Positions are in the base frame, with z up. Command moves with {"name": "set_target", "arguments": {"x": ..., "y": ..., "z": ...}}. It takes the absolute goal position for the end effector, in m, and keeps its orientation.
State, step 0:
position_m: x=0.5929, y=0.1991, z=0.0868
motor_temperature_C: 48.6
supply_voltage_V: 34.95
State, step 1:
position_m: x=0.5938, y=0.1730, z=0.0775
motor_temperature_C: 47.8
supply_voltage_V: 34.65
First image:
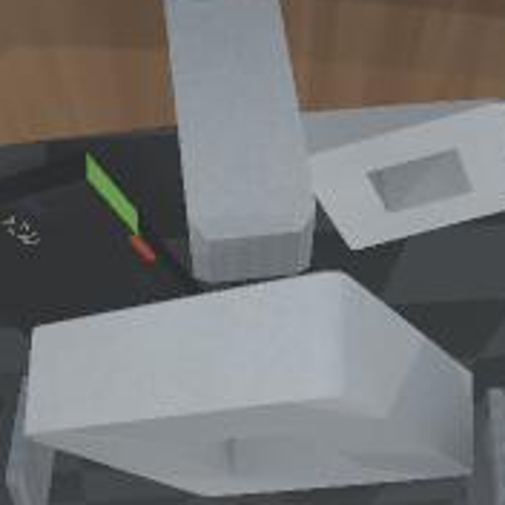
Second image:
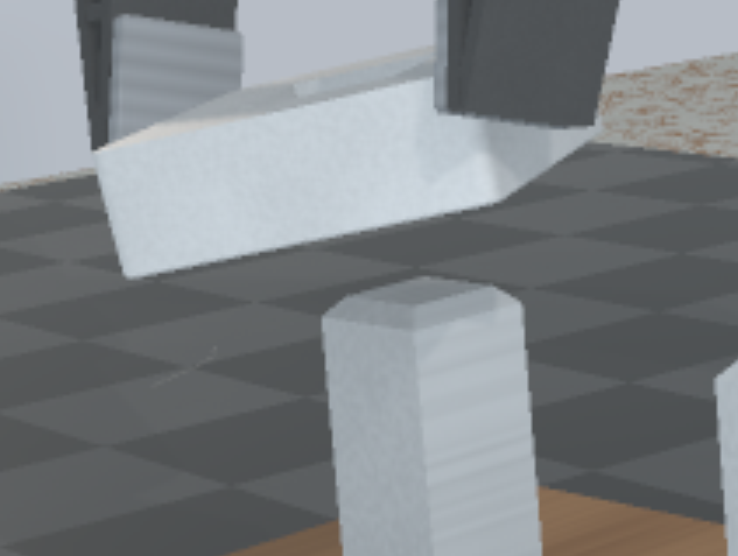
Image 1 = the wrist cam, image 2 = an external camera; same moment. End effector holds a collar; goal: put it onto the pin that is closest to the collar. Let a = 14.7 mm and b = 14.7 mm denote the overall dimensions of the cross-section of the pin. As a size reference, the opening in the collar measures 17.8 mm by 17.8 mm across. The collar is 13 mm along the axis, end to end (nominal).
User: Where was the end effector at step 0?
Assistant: x=0.5929, y=0.1991, z=0.0868
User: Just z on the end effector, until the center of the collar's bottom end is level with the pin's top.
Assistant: {"name": "set_target", "arguments": {"x": 0.5938, "y": 0.1730, "z": 0.0674}}
